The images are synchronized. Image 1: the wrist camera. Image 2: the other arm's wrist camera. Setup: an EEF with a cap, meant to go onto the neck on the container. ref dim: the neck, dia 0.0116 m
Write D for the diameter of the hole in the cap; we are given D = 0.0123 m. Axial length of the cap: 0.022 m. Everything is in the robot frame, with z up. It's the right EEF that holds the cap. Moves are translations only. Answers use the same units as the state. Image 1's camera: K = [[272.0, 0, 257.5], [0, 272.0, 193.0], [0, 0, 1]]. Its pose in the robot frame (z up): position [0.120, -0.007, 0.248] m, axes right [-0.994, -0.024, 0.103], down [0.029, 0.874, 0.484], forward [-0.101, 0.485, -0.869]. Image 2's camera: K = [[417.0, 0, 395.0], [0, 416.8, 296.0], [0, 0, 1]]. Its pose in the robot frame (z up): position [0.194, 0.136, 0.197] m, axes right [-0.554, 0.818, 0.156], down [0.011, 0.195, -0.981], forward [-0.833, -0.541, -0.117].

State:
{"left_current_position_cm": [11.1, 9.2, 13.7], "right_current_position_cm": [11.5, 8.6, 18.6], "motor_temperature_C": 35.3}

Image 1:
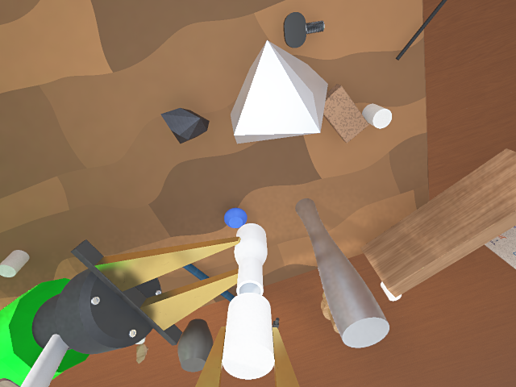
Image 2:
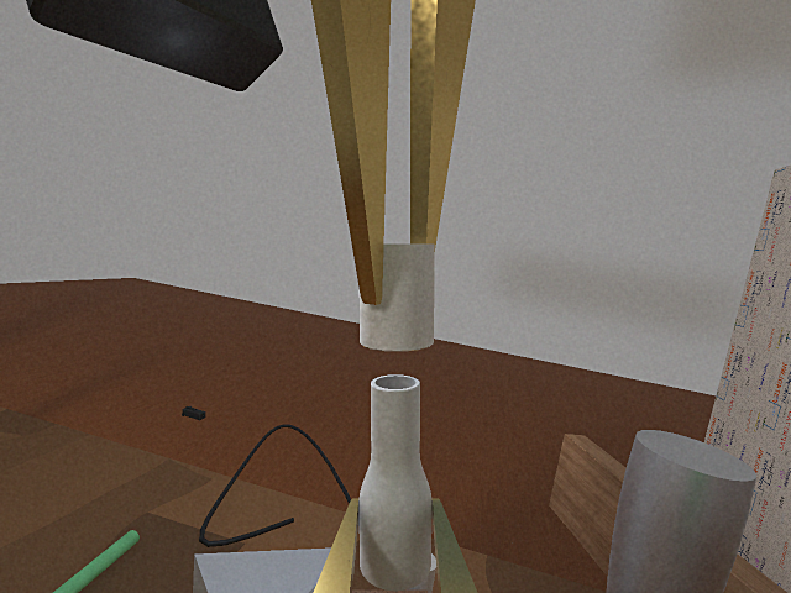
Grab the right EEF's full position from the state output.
[11.5, 8.6, 18.6]
